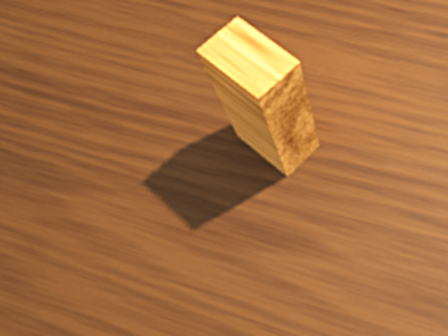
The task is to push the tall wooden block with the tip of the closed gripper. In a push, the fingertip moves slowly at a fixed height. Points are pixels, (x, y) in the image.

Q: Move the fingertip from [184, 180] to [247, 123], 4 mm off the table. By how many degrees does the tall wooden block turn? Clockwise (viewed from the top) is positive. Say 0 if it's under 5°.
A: 25
